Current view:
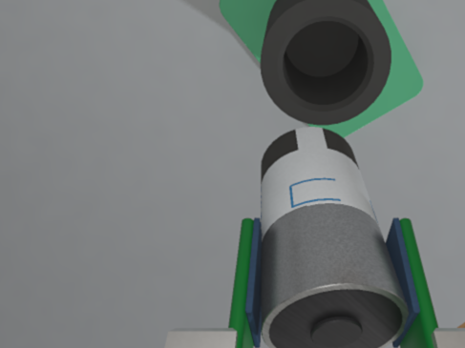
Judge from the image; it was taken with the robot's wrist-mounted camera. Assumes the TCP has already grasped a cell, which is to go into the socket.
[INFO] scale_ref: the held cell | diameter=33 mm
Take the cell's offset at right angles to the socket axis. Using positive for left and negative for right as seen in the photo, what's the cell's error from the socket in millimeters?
+9.6 mm
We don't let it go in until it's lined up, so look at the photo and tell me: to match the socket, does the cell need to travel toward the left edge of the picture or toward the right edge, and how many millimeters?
Toward the right edge, 9.6 mm
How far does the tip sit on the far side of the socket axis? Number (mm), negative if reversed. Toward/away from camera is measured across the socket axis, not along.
20.1
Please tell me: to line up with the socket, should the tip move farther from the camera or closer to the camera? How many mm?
20.1 mm closer
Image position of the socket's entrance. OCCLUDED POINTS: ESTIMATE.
[325, 68]
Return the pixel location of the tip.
[308, 167]
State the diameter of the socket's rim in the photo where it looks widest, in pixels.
88
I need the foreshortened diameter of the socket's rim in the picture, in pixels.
83
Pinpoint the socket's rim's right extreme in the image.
[368, 63]
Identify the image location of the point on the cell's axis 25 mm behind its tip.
[316, 217]
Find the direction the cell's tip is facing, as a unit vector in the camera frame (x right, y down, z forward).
[-0.08, -0.64, 0.76]
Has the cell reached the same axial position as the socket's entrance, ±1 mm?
No
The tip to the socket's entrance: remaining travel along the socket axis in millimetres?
36.8 mm
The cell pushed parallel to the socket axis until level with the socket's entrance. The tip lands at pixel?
[306, 116]
